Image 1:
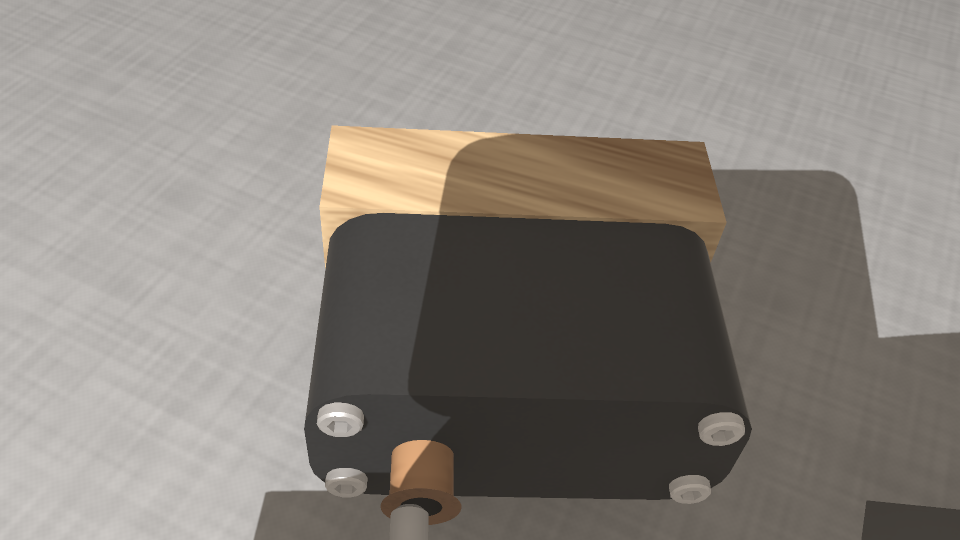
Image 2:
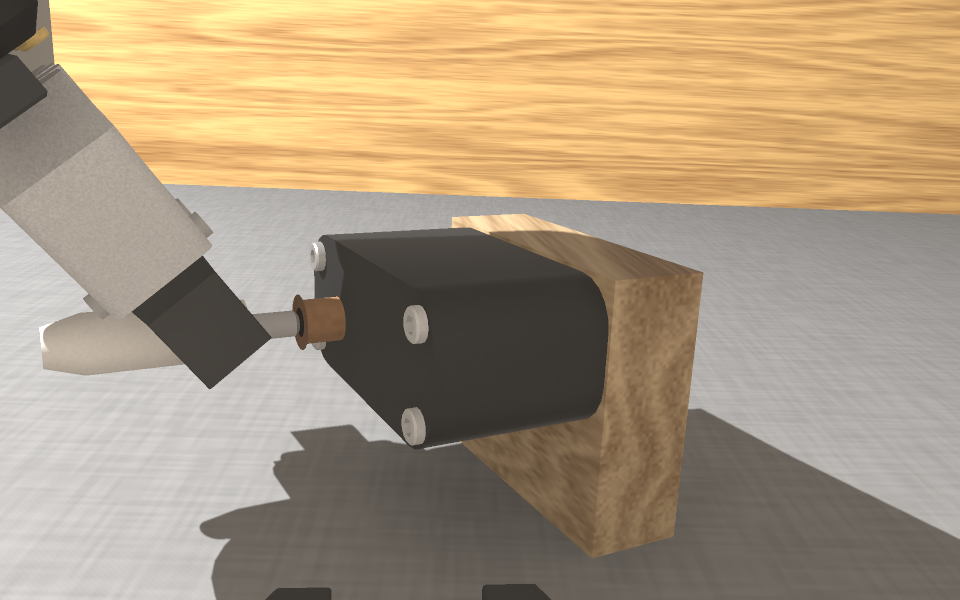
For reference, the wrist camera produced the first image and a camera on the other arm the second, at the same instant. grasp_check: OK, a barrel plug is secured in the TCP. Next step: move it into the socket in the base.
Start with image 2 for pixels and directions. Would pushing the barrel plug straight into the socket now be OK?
Not yet. Shift the barrel plug 2 mm nearer to the camera. Then guide it straight in.
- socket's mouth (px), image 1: (421, 507)
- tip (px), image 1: (409, 509)
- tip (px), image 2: (297, 323)
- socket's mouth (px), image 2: (300, 322)
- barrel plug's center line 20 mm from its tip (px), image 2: (199, 332)
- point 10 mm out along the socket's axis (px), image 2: (252, 327)
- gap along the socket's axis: 0 mm
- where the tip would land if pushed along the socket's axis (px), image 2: (298, 322)
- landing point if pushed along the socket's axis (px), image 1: (410, 508)
